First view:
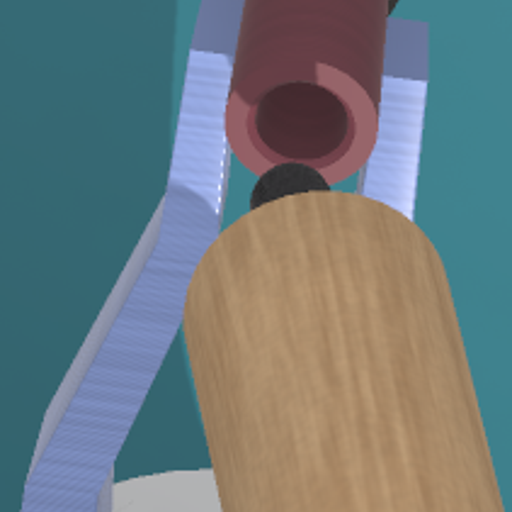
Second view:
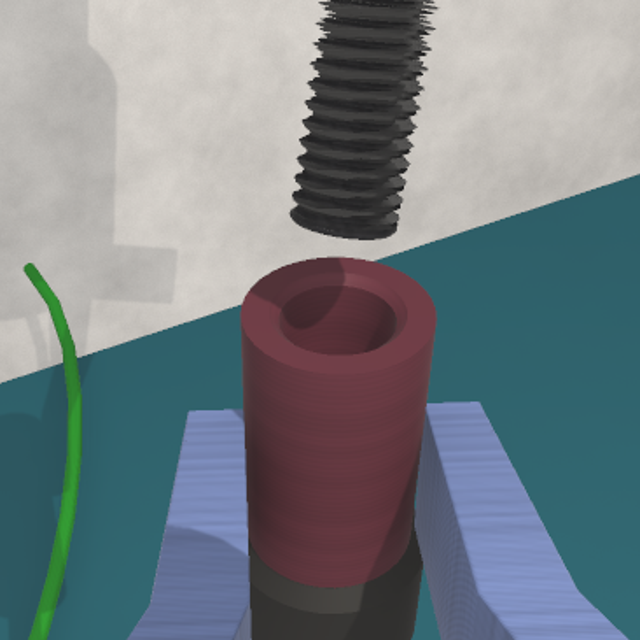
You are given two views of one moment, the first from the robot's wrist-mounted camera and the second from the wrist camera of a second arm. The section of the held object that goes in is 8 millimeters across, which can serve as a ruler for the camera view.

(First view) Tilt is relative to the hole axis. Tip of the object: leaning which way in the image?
Left

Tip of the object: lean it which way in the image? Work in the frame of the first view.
Right

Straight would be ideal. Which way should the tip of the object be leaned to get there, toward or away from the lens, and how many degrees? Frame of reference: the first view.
Toward the lens, 17°

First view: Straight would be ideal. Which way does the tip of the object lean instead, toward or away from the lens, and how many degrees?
Away from the lens, 17°

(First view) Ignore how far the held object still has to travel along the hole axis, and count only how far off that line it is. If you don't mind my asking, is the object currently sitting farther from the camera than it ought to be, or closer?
farther

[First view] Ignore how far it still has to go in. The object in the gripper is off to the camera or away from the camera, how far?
Away from the camera, 1.6 mm.
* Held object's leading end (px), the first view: (290, 199)
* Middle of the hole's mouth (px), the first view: (300, 127)
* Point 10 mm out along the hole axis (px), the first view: (292, 194)
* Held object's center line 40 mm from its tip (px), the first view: (341, 425)
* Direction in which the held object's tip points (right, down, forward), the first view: [-0.07, -0.62, 0.78]
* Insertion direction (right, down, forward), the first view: [0.11, -0.81, 0.58]
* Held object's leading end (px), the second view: (342, 224)
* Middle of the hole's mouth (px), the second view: (337, 312)
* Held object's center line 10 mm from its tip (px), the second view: (366, 79)
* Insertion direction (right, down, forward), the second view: [0.03, 0.73, 0.68]
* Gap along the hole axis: 8.9 mm
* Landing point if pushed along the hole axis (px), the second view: (338, 324)
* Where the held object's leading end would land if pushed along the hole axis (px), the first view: (297, 140)

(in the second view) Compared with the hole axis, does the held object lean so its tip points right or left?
Left

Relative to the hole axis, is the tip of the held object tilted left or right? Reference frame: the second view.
Left
